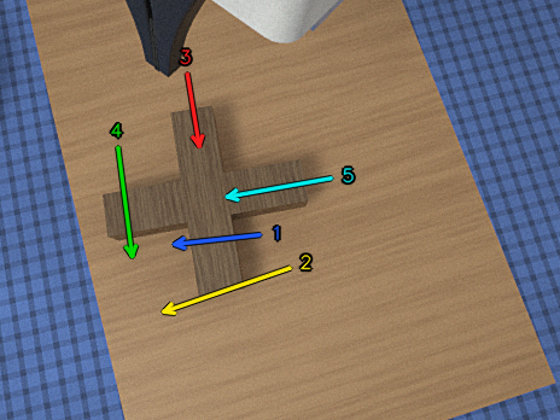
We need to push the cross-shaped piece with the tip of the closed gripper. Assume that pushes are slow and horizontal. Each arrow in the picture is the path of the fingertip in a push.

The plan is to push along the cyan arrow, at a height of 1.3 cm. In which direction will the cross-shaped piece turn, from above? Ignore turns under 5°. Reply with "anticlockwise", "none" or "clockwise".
none
